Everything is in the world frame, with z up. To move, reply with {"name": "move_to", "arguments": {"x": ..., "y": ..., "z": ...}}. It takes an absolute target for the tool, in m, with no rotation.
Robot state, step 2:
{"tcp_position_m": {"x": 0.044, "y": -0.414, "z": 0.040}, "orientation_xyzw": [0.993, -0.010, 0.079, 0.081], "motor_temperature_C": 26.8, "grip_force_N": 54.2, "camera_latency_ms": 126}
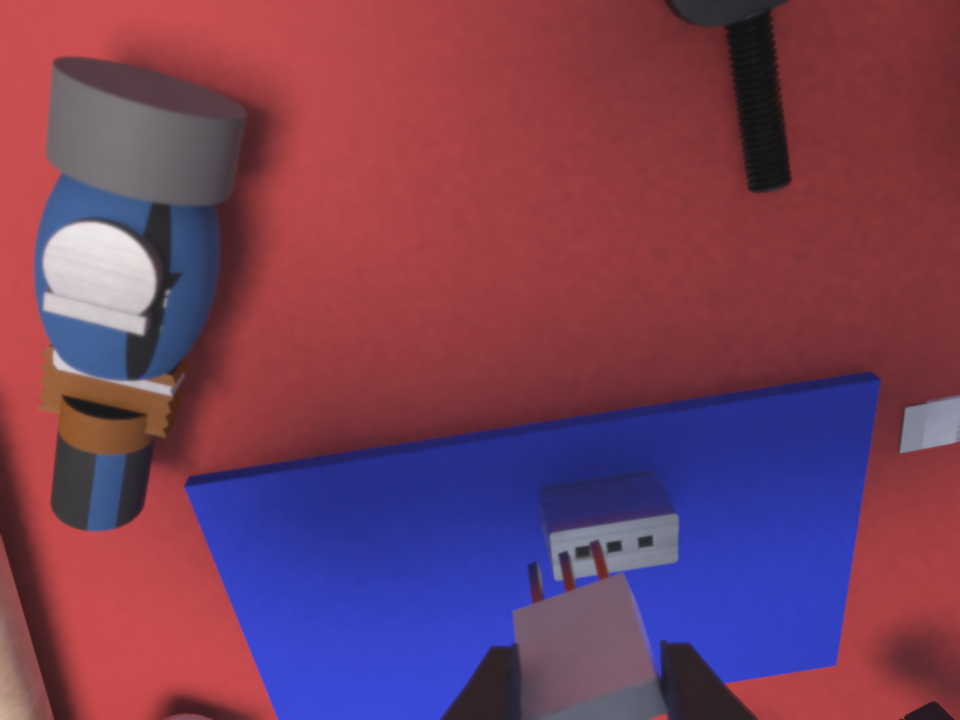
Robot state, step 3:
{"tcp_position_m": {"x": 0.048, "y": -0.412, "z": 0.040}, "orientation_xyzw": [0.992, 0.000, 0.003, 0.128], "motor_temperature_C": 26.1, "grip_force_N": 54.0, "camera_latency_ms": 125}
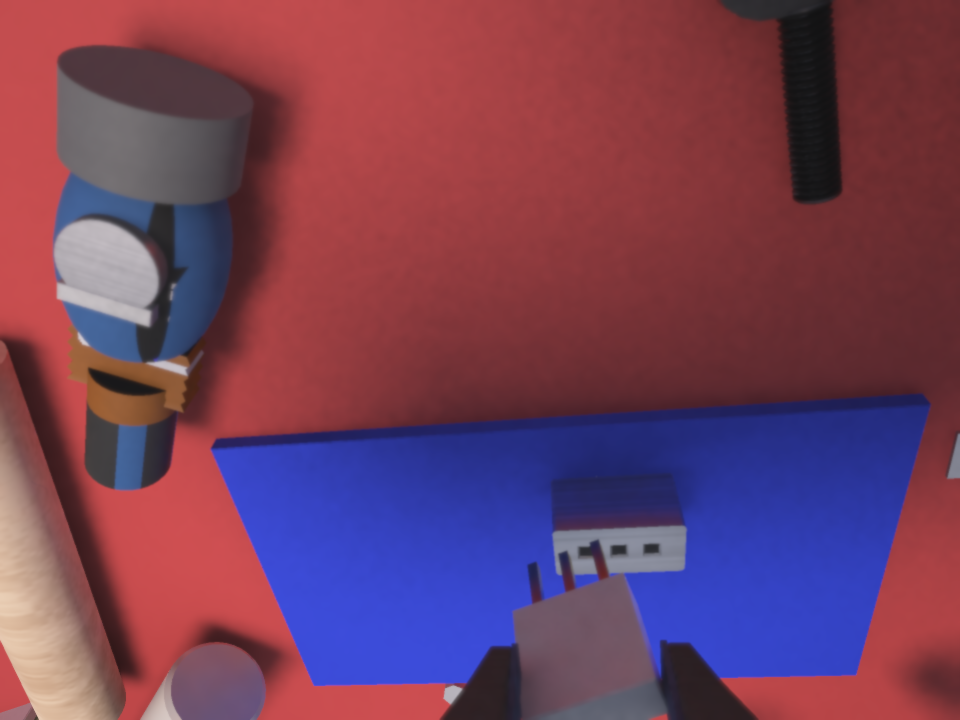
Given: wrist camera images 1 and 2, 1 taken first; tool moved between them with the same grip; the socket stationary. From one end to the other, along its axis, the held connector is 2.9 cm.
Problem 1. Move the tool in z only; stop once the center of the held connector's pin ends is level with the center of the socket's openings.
{"name": "move_to", "arguments": {"x": 0.048, "y": -0.412, "z": 0.037}}
